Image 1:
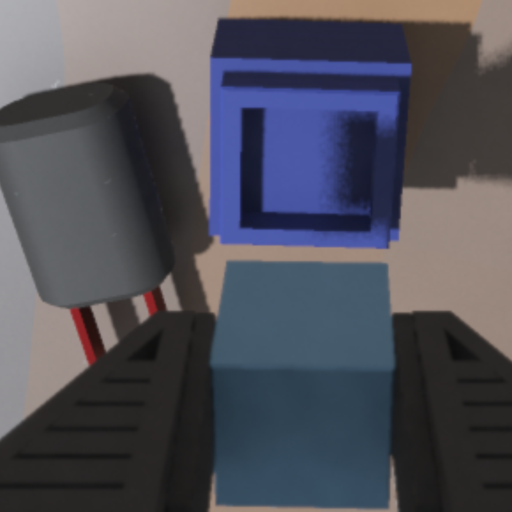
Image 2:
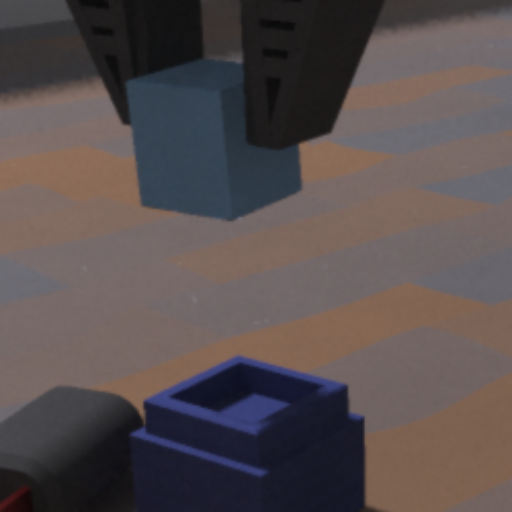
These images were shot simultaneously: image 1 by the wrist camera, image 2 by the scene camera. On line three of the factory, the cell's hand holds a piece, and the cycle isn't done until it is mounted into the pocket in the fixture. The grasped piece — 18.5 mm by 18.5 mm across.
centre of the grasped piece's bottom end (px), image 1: [307, 327]
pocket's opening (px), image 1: [307, 171]
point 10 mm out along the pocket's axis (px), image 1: [307, 203]
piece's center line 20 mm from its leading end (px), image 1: [302, 440]
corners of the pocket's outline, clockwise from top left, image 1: [241, 107], [378, 111], [371, 232], [239, 228]
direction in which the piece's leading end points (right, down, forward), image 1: [0.03, -0.42, 0.91]
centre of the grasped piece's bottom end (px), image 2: [222, 199]
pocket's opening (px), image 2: [247, 391]
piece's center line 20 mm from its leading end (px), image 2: [210, 74]
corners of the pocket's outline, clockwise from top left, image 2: [167, 397], [239, 362], [325, 385], [254, 423]
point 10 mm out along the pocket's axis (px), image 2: [244, 337]
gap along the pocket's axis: 35.1 mm
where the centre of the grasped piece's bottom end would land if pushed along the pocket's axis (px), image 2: [233, 397]
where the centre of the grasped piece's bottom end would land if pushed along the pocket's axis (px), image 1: [306, 193]
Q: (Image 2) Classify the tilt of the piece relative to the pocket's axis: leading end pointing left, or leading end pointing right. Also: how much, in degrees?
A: right, 2.3 degrees
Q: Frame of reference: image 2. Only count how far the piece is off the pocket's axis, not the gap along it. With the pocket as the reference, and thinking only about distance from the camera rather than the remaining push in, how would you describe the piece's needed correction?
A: Further from the camera
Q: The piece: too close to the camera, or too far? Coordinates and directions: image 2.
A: Too close
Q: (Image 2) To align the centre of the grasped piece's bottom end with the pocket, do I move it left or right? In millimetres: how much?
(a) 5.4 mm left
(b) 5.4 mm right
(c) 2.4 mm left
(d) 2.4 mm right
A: d
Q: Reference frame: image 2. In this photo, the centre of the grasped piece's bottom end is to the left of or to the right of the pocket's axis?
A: left
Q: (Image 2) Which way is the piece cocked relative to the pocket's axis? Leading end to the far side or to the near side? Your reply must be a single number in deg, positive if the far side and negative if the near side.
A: 0.3
